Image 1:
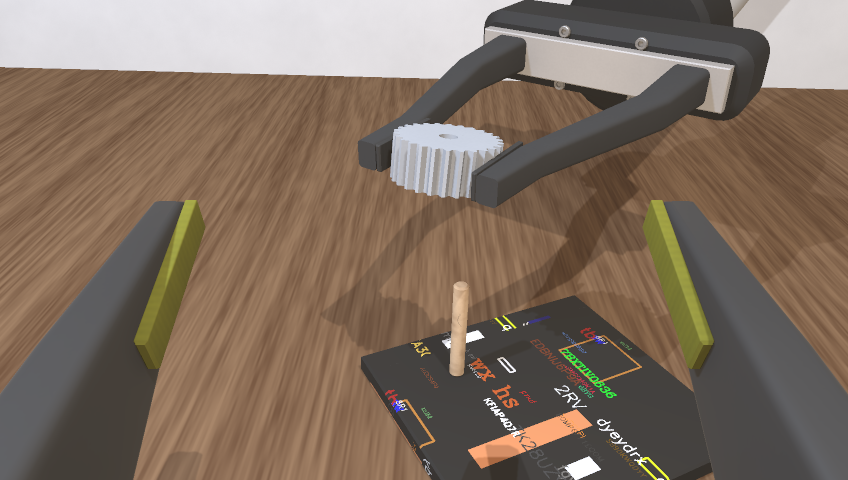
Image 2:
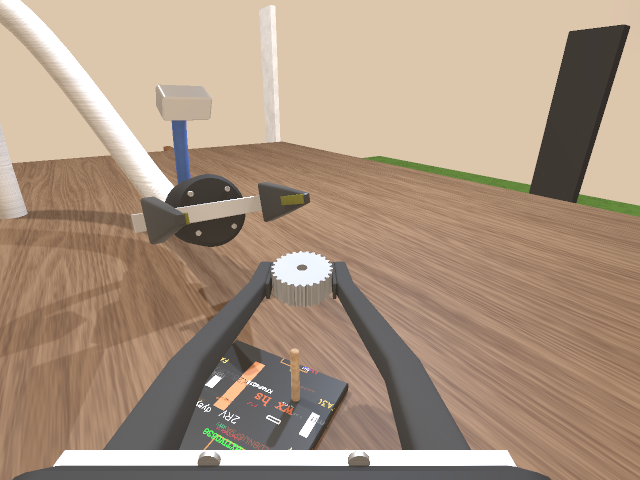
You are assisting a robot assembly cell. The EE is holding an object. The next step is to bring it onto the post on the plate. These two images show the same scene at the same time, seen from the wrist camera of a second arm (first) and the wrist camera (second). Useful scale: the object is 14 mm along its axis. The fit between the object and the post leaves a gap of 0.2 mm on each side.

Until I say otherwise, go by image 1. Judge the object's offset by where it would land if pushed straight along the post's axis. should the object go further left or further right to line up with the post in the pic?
further right

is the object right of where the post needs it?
no

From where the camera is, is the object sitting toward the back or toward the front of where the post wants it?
front

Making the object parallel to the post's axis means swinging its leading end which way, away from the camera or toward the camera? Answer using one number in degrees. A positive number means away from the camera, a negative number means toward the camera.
7
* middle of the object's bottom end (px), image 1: [443, 180]
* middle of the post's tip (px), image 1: [461, 284]
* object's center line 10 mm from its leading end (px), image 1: [447, 148]
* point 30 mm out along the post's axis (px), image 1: [465, 205]
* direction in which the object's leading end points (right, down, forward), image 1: [-0.09, 0.92, 0.38]
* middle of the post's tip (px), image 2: [294, 350]
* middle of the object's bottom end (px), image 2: [302, 287]
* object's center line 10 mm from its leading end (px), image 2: [302, 273]
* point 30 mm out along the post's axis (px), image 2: [293, 308]
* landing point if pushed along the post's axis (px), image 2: [303, 344]
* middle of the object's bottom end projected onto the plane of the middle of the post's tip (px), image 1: [439, 287]

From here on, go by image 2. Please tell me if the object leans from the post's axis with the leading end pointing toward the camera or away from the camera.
away

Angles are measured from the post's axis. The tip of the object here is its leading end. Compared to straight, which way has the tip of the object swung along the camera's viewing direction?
Away from the camera
